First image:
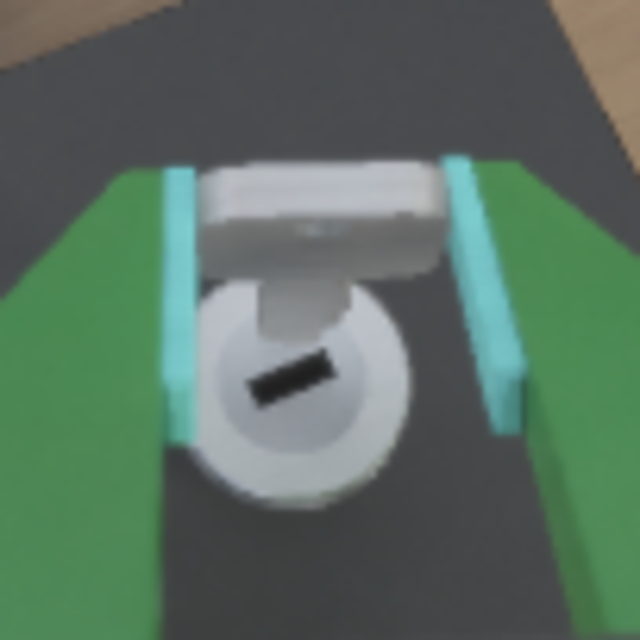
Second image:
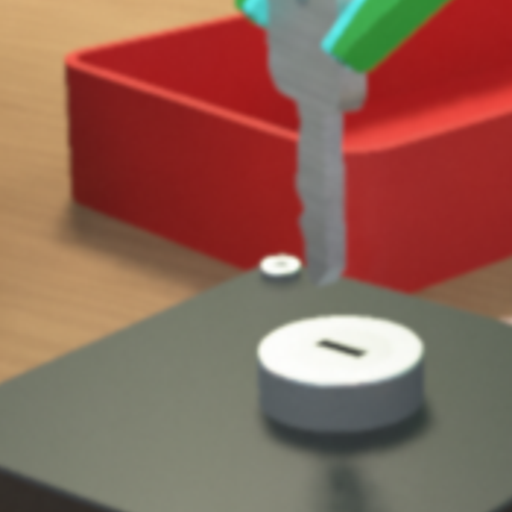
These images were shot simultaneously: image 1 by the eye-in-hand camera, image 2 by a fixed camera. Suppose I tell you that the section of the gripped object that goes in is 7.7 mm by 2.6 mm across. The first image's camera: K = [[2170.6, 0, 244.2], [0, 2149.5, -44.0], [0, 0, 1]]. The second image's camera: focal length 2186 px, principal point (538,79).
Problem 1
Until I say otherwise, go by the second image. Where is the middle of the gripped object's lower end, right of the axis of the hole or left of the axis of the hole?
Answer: left
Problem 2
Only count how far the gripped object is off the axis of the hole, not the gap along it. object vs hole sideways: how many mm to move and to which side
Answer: 2.3 mm, right
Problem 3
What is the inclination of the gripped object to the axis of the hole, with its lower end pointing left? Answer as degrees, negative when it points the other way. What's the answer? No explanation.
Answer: -1
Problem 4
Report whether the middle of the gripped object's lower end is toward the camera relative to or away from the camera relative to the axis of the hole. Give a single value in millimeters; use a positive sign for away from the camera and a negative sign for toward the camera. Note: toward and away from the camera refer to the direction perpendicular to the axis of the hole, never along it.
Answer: -0.8
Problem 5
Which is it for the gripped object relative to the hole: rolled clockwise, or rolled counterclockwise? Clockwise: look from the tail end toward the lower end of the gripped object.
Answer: clockwise
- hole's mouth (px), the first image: (291,378)
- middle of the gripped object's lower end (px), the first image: (300,329)
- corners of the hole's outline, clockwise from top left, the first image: (245,380), (325,347), (338,376), (257,410)
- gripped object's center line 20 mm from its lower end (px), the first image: (311,271)
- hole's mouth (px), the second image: (340,348)
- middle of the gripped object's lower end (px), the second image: (321,281)
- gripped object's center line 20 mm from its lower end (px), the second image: (317,133)
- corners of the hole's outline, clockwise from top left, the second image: (310,345), (324,338), (371,352), (358,359)
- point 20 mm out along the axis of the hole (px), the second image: (339,203)
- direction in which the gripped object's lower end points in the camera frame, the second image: [0.00, 0.96, 0.29]
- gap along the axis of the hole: 9.7 mm
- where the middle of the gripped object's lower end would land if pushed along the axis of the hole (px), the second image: (322,351)
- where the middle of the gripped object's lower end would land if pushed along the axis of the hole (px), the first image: (296,352)
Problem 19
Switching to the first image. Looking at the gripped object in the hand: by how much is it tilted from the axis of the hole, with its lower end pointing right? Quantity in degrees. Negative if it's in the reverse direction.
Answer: 0
